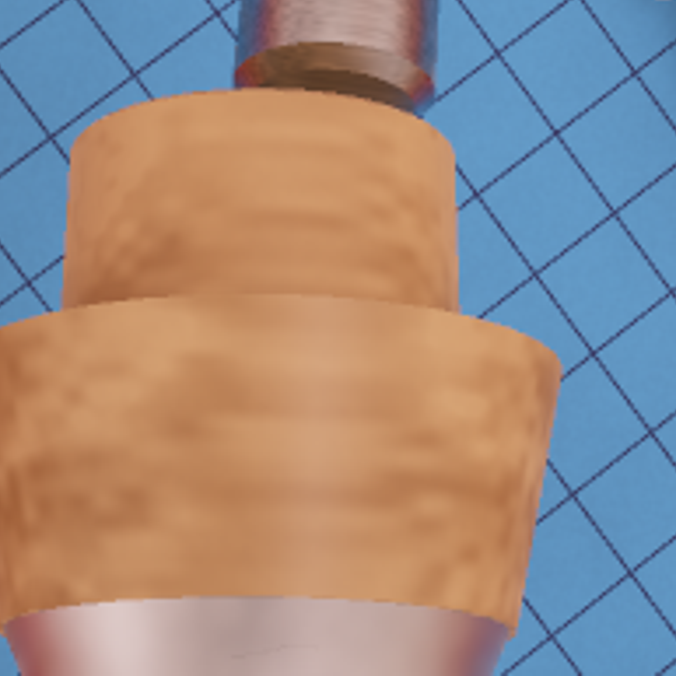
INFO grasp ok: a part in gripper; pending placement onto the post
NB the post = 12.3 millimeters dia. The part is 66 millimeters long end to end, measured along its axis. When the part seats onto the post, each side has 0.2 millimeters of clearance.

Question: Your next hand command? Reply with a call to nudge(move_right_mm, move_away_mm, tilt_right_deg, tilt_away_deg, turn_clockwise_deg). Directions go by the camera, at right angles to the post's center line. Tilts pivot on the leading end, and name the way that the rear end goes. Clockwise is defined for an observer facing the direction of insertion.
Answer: nudge(3.9, 0.2, -4, -5, 0)
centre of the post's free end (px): [332, 106]
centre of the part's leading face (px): [262, 156]
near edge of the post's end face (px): [336, 69]
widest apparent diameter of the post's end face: 166 px
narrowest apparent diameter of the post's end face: 72 px
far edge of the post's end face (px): [328, 141]
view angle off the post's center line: 64°
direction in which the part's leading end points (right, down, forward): [0.00, -0.88, 0.48]
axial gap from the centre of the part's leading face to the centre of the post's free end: 3.6 mm
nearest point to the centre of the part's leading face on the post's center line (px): [328, 163]
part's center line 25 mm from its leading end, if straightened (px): [224, 600]
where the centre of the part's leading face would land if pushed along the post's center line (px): [267, 100]
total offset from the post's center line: 3.9 mm
